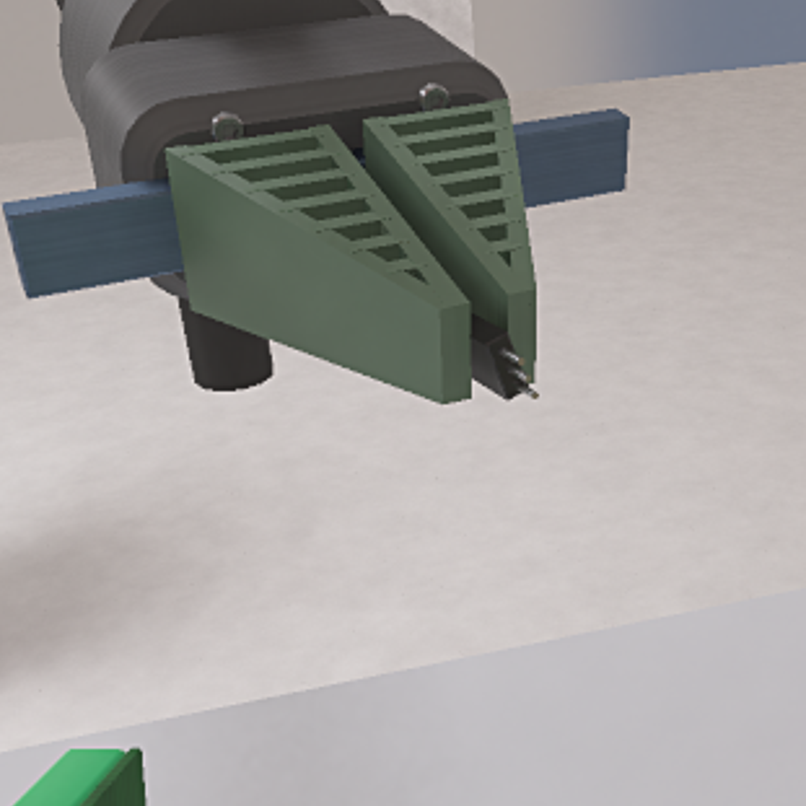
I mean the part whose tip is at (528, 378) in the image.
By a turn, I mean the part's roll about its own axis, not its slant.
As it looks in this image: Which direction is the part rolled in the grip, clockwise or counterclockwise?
Counterclockwise
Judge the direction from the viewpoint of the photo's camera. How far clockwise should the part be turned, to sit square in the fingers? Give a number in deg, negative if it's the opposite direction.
16.6
